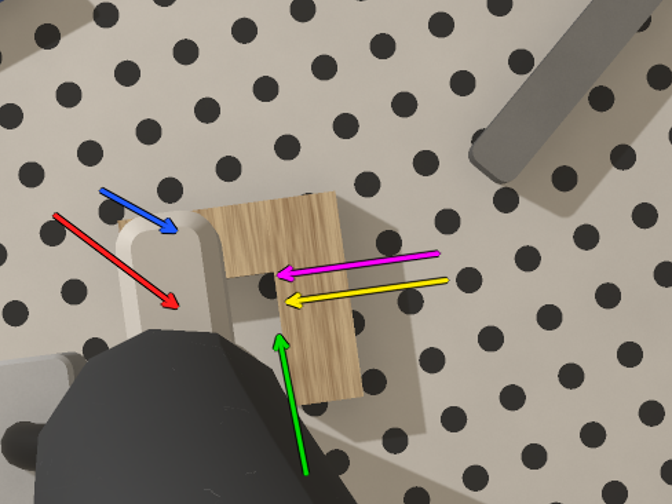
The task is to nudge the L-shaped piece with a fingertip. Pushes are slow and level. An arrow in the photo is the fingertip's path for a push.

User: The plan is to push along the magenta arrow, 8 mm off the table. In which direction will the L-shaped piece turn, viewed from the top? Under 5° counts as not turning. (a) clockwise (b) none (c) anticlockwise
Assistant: b
